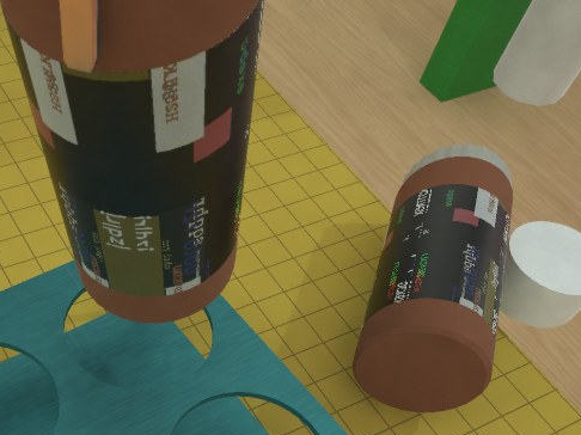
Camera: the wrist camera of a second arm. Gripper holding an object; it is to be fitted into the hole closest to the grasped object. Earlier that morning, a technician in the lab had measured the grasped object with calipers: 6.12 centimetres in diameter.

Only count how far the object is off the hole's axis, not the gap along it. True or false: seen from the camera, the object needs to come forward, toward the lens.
True
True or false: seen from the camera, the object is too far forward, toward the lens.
False
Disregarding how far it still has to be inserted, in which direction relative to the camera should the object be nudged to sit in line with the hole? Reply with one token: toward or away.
toward
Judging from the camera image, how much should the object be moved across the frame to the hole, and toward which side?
4 mm toward the left
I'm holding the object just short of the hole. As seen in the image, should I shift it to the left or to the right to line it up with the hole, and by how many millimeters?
To the left, 4 mm
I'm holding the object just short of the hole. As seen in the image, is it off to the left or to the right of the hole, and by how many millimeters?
To the right, 4 mm
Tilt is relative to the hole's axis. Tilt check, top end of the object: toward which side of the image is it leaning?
Left
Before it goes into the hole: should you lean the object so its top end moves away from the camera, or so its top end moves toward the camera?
away
